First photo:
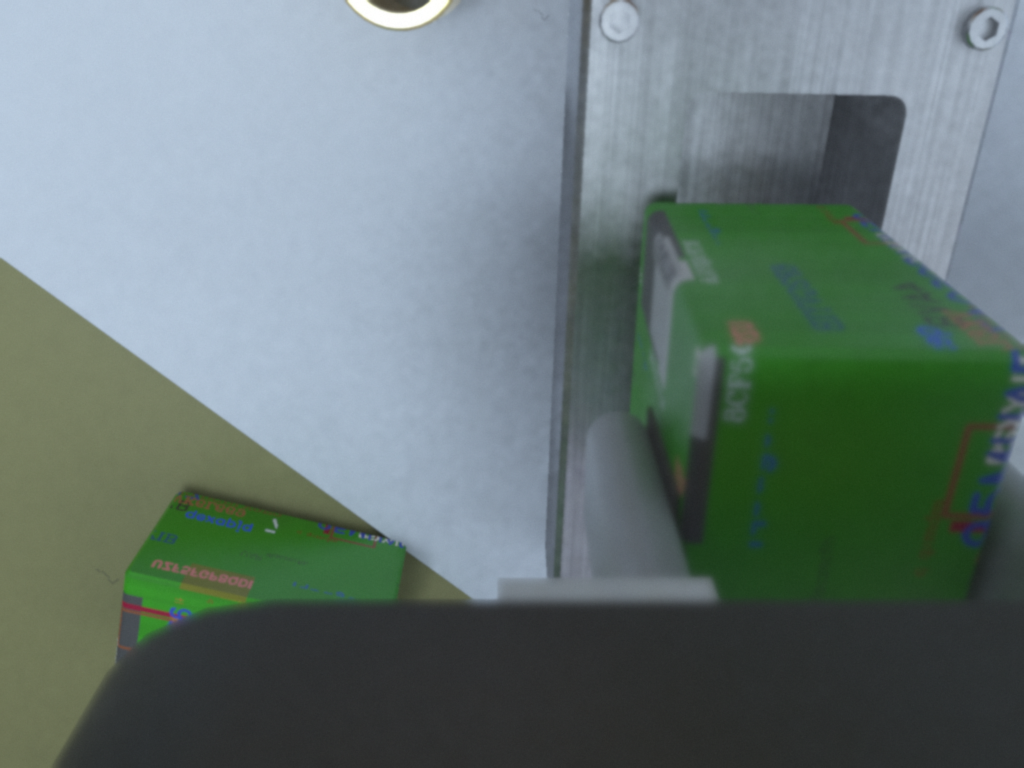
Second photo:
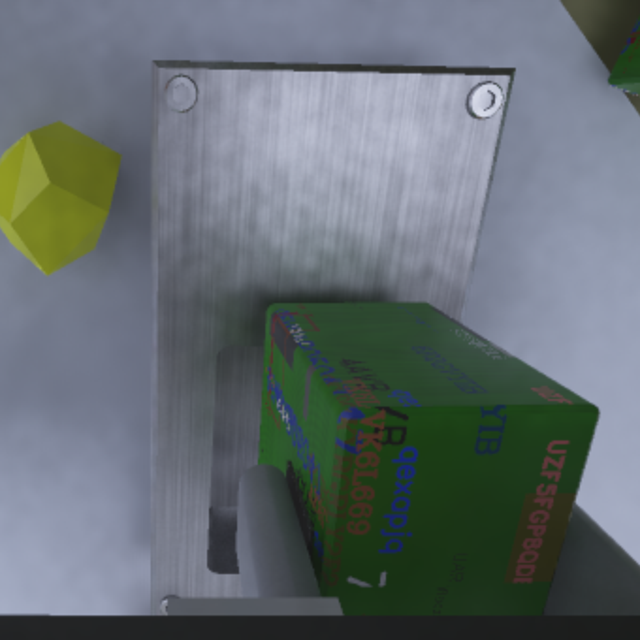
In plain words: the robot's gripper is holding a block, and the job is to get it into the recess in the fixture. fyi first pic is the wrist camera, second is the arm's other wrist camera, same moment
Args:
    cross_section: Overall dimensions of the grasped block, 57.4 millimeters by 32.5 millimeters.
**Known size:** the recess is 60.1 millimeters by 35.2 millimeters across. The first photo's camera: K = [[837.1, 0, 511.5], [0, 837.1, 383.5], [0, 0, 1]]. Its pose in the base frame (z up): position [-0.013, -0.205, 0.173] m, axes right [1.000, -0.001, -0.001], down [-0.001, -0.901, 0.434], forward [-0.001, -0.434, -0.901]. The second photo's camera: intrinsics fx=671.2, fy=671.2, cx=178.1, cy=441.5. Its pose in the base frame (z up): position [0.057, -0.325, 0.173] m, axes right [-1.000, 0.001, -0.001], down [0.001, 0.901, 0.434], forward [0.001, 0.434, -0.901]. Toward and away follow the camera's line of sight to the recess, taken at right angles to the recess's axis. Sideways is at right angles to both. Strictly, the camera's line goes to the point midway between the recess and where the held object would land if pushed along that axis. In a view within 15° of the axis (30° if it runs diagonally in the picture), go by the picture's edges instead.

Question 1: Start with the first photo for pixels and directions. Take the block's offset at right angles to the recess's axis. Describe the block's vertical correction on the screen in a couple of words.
Move it up
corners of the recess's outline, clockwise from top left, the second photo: [216, 345], [380, 348], [344, 575], [206, 573]
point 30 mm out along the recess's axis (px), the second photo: [308, 543]
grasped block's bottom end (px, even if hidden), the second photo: [334, 435]
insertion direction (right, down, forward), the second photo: [0.00, -0.43, 0.90]
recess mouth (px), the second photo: [286, 470]
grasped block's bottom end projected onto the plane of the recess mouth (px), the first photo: [715, 347]

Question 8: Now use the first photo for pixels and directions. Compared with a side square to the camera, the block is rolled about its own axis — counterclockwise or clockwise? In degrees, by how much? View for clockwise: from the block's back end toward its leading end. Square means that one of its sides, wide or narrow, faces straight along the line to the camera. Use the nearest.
clockwise, 27°
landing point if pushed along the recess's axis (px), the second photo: [325, 417]
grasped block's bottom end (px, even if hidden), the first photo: [728, 369]

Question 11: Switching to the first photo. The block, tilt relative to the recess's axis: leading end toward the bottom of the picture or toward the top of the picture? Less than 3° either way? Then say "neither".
neither

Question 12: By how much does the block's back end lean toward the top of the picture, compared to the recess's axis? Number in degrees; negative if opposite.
-1
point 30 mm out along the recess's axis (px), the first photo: [829, 343]
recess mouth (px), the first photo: [770, 275]
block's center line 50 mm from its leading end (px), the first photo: [808, 554]

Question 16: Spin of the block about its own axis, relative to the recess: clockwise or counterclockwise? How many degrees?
counterclockwise, 1°

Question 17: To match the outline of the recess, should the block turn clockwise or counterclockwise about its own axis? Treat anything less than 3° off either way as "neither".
neither
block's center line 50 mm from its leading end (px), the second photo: [421, 576]
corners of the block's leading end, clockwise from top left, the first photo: [649, 206], [849, 208], [794, 506], [627, 502]
